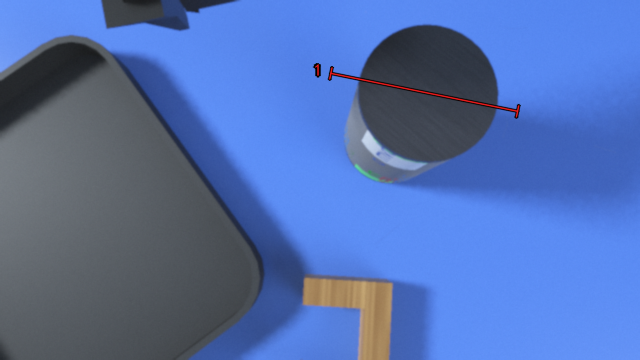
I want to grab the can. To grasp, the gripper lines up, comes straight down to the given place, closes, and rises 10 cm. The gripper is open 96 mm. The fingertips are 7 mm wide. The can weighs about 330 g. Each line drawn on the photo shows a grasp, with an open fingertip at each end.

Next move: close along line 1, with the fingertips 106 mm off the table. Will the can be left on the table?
No.
